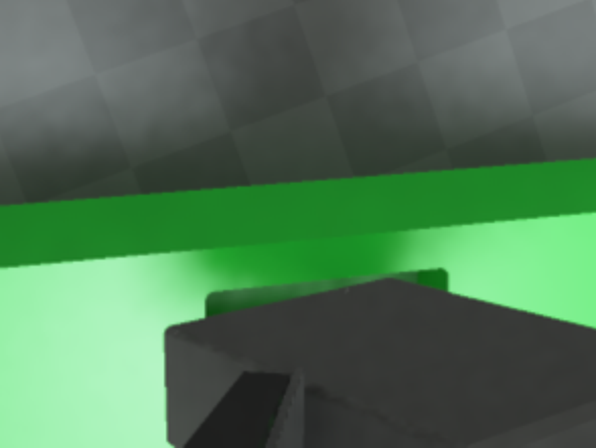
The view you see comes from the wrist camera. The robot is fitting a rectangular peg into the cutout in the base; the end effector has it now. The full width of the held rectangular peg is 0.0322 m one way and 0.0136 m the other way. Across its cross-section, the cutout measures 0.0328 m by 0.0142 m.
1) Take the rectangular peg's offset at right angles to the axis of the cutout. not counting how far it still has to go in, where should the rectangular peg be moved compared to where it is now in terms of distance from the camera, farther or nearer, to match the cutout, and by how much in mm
farther, 4.3 mm
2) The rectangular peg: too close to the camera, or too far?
Too close
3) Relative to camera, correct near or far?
Far
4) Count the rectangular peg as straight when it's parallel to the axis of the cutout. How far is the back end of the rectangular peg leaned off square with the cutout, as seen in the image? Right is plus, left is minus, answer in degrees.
26.4°
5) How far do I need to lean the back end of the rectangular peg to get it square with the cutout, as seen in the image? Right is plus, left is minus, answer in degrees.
-26.4°
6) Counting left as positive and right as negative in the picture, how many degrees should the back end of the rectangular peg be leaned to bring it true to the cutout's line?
26.4°
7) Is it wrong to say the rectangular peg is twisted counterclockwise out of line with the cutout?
Yes
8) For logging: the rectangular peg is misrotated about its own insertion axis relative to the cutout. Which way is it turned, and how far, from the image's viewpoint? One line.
clockwise 2.1 degrees
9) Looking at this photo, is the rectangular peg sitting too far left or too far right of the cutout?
It's sitting too far left.
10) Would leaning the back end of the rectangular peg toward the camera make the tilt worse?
Yes
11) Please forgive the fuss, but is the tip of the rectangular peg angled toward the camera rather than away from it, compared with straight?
No
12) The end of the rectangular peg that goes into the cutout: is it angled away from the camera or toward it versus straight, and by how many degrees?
Away from the camera, 3.9°
